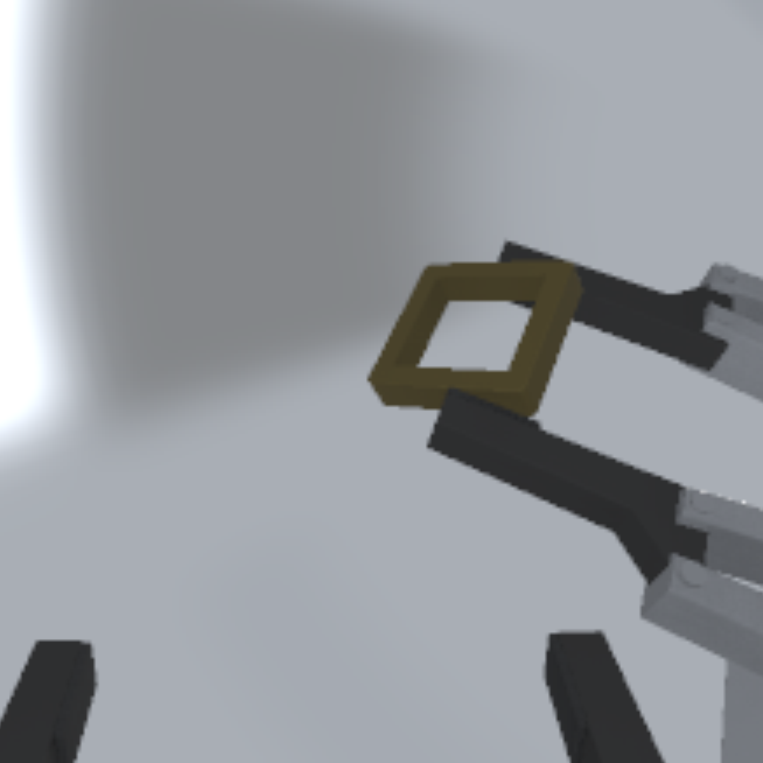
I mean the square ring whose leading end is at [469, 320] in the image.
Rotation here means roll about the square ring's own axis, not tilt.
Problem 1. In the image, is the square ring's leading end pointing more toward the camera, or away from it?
toward

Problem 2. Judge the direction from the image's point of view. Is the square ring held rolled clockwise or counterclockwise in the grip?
clockwise
